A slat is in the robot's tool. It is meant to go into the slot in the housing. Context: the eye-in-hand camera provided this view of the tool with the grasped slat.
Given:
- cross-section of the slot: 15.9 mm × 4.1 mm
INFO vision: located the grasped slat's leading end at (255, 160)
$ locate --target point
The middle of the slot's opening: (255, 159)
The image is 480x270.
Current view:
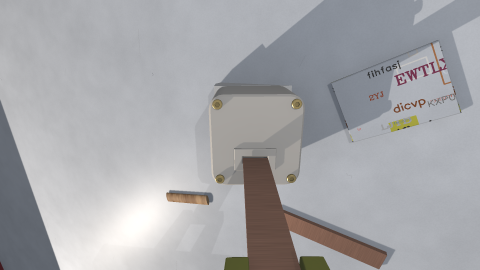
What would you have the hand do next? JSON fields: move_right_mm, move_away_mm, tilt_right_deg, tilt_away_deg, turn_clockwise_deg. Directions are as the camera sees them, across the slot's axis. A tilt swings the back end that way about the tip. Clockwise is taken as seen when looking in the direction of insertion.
{"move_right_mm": 0.0, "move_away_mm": 0.0, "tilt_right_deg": 0, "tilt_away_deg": 0, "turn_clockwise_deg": 0}
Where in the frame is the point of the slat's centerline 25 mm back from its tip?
(258, 180)
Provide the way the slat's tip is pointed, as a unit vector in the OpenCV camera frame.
[-0.01, -0.32, 0.95]
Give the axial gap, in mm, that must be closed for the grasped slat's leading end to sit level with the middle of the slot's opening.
1 mm
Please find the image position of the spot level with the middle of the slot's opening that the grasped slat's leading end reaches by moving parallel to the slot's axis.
(255, 159)
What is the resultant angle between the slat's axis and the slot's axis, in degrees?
0.1
